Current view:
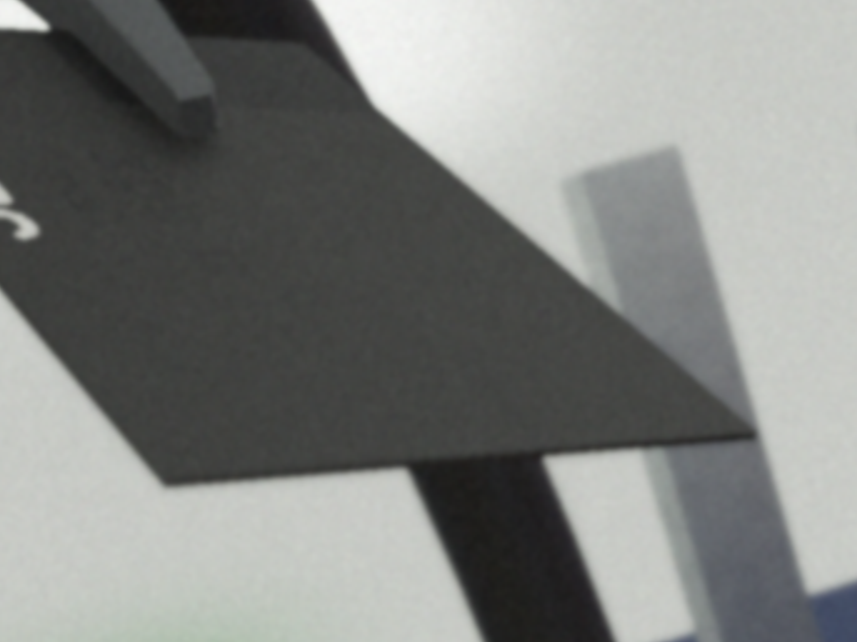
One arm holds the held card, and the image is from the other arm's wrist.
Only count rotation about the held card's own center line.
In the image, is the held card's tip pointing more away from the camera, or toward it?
toward
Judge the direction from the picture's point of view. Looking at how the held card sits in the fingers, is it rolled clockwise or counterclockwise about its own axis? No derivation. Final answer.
clockwise
